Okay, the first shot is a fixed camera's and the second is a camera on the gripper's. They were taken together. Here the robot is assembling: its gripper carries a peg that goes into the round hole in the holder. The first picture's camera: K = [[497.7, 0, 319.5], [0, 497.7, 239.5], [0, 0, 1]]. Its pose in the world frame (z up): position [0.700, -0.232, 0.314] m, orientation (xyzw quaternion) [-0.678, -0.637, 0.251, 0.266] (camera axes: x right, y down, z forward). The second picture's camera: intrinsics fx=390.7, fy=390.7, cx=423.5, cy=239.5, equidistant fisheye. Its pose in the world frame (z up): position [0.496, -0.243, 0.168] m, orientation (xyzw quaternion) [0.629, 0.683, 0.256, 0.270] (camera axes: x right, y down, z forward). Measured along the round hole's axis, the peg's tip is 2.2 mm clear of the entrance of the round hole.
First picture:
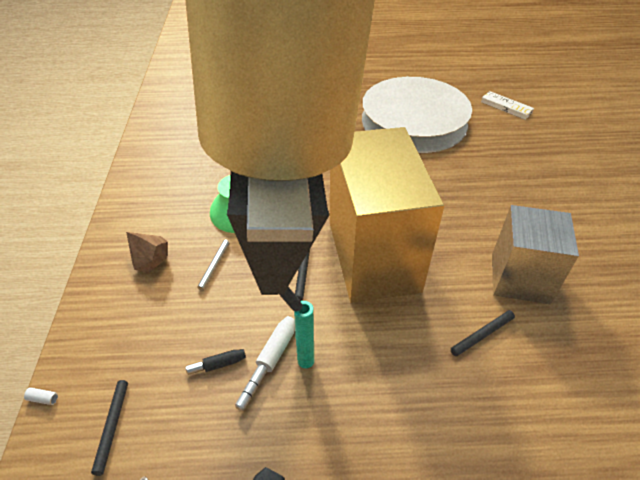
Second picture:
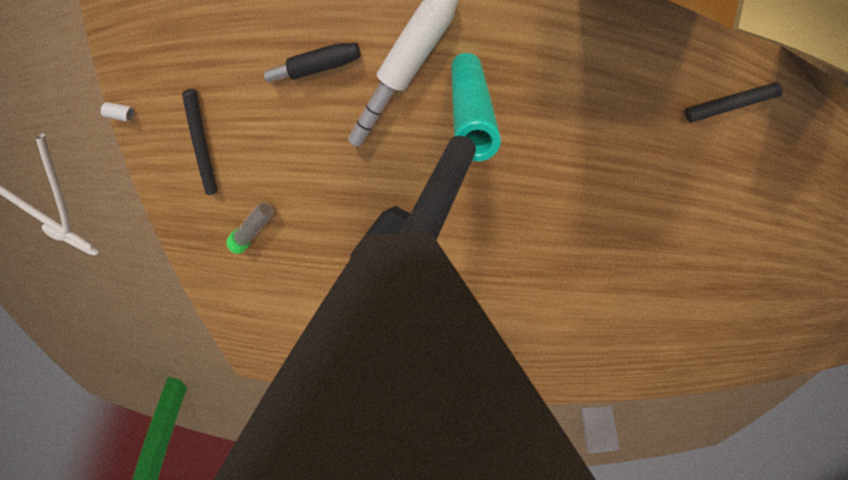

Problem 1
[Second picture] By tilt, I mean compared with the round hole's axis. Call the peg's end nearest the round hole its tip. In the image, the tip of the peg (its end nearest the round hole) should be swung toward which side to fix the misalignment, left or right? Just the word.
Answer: left

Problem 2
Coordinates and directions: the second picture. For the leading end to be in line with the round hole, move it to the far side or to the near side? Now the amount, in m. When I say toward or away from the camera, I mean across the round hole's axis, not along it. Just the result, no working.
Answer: Far side, 0.0008 m

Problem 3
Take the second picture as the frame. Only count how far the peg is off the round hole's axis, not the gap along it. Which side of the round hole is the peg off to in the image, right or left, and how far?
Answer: Left, 3.5 mm

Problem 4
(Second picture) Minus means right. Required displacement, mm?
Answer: -3.5 mm

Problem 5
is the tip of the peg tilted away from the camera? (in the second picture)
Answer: no
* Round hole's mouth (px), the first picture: (303, 308)
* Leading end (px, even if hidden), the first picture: (297, 306)
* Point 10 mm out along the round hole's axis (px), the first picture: (303, 297)
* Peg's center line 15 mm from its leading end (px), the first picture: (287, 295)
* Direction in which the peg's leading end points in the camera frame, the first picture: [0.29, 0.50, 0.81]
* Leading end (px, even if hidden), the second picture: (463, 145)
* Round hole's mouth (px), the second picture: (477, 142)
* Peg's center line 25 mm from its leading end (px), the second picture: (424, 224)
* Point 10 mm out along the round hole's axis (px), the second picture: (480, 165)
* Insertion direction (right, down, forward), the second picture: [0.05, -0.69, 0.72]
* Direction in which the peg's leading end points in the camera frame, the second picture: [0.35, -0.74, 0.57]
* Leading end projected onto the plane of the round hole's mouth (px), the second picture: (462, 141)
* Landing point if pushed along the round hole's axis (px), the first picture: (297, 308)
